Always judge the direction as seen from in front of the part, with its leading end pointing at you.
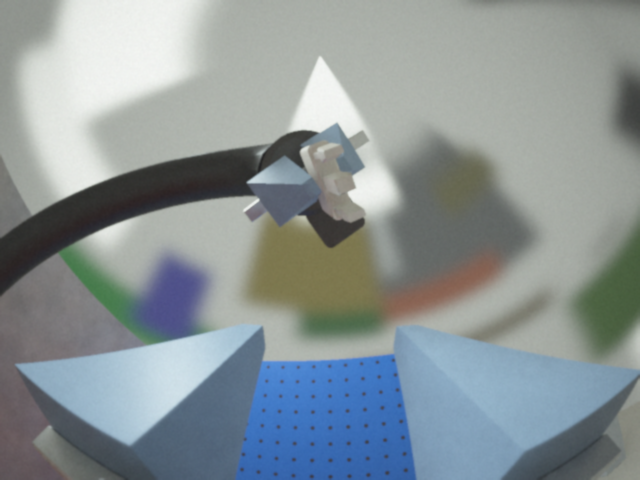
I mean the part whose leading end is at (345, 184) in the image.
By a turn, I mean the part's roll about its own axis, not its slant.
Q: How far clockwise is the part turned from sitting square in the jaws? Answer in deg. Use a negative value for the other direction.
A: 12

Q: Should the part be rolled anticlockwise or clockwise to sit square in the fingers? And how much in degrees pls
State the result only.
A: 12° anticlockwise
